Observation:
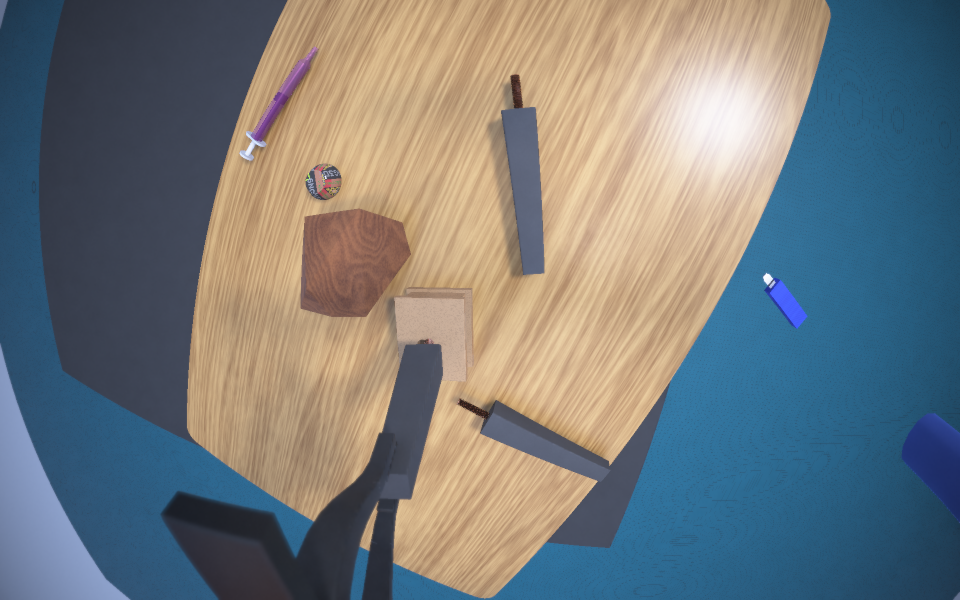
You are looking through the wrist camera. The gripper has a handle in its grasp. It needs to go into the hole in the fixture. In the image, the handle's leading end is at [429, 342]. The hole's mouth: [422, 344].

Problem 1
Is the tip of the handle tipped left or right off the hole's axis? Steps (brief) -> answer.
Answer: Tip at [429, 342]
50 mm back along its center line: [417, 384]
If it were straight, that would be at [402, 376]
The difference has a component of 14.4 px right
At about 1.88 px/mm, that's 14.4 / 1.88 = 7.7 mm
Its tail end leans asin(7.7 / 50) = 9° that way, so its tip points left
Answer: left

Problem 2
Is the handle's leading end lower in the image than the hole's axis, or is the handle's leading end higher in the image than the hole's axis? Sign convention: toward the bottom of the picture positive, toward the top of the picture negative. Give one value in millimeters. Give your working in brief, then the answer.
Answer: Tip at [429, 342], hole at [422, 344]
Gap along the axis ≈ 3.1 mm
Pushed straight in, it lands at [430, 340]
Its miss has a component of 4.2 px toward the top of the picture
Scale that way ≈ 1.5 px/mm
Offset = 4.2 / 1.5 = 2.8 mm
Answer: -2.8

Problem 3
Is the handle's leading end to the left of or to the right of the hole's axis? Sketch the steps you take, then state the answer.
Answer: Tip at [429, 342], hole at [422, 344]
Gap along the axis ≈ 3.1 mm
Pushed straight in, it lands at [430, 340]
Its miss has a component of 8.0 px right
Scale that way ≈ 1.54 px/mm
Offset = 8.0 / 1.54 = 5.2 mm
Answer: right

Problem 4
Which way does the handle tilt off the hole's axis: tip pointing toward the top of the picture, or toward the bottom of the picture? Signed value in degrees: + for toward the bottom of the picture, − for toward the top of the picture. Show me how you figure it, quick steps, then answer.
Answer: Tip at [429, 342]
50 mm back along its center line: [417, 384]
If it were straight, that would be at [402, 376]
The difference has a component of 7.0 px toward the bottom of the picture
At about 1.78 px/mm, that's 7.0 / 1.78 = 3.9 mm
Its tail end leans asin(3.9 / 50) = 4° that way, so its tip points toward the top of the picture
Answer: -4

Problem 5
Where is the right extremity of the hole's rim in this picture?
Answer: [428, 345]

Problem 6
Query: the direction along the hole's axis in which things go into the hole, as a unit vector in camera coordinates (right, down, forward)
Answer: [0.15, -0.26, 0.95]

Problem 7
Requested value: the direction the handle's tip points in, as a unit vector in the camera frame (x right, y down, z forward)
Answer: [0.00, -0.34, 0.94]

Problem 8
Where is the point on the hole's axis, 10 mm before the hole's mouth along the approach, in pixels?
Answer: [418, 350]

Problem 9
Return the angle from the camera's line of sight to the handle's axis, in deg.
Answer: 26°
